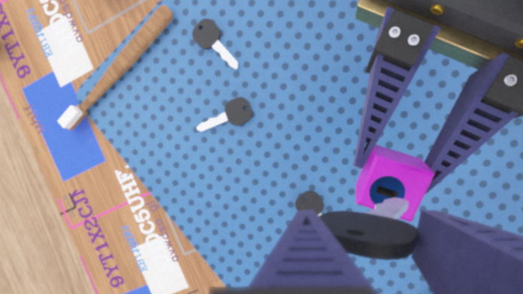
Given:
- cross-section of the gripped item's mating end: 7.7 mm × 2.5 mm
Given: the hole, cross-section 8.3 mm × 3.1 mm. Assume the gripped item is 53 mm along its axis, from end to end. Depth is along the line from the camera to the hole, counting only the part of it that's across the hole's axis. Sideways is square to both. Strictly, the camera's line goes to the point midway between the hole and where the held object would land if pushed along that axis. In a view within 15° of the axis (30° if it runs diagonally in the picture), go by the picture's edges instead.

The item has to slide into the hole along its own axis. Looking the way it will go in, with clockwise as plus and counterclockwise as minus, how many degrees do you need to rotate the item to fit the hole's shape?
+15°

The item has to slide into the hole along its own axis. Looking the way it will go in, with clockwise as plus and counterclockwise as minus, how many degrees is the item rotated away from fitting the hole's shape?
-15°

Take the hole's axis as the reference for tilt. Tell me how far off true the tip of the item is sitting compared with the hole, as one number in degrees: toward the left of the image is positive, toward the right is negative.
-14°

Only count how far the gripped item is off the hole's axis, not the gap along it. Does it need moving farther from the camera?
Yes.

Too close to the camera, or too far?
Too close.

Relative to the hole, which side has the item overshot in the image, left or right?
Right

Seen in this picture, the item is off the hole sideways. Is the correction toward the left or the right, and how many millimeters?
Toward the left, 2.5 mm

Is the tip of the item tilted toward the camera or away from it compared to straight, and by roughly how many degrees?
Away from the camera, 11°
